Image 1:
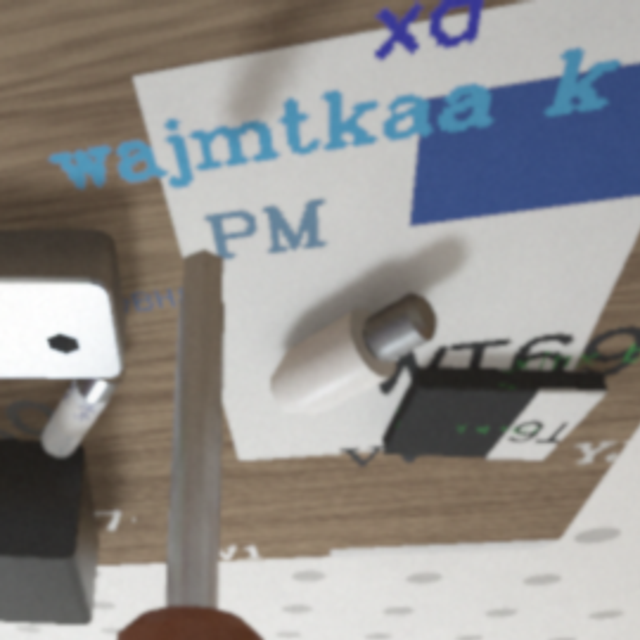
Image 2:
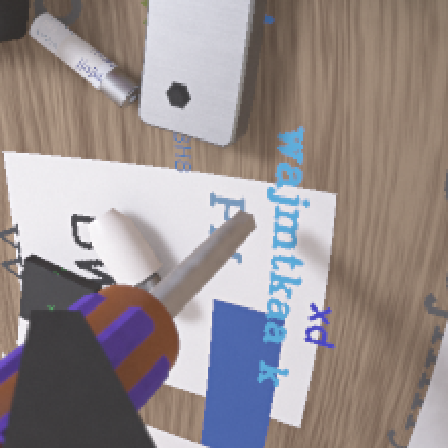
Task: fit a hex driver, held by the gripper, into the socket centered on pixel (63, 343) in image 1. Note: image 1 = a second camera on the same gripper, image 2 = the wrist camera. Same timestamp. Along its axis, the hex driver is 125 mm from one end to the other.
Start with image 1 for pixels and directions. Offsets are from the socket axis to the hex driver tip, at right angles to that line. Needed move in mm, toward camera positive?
-33 mm

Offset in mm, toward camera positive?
33 mm

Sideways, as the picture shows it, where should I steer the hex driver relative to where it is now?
Further left

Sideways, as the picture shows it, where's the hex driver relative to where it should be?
Too far right

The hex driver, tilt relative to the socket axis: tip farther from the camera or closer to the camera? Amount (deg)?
0 deg

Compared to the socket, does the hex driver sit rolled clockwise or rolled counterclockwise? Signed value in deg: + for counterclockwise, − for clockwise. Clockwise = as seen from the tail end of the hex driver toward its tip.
-2
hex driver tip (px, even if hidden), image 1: (203, 263)
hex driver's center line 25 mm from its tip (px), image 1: (199, 377)
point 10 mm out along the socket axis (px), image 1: (59, 381)
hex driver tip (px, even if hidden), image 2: (244, 222)
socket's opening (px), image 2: (178, 95)
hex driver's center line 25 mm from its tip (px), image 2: (215, 251)
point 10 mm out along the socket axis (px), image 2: (164, 100)
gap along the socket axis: 4 mm
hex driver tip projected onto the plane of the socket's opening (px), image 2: (247, 218)
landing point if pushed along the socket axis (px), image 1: (203, 248)
